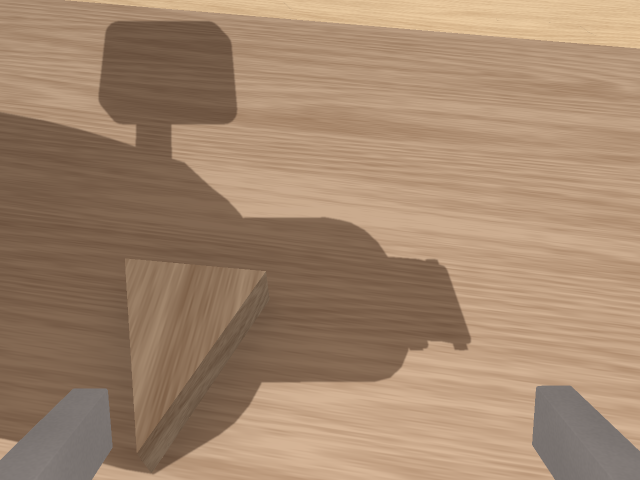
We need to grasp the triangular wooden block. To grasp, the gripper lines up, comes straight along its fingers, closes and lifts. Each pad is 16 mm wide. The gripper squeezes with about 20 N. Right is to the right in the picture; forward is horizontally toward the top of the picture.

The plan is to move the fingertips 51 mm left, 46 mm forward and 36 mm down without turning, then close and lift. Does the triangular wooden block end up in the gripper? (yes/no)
yes

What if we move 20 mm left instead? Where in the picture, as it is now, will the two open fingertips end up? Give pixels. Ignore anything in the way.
[29, 419] and [452, 416]

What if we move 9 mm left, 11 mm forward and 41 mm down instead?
[126, 436] and [461, 434]

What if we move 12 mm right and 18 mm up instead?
[140, 388] and [608, 385]

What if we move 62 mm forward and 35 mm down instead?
[176, 289] and [467, 287]

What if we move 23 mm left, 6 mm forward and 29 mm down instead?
[64, 435] and [422, 433]

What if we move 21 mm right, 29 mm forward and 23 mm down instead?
[219, 356] and [558, 354]
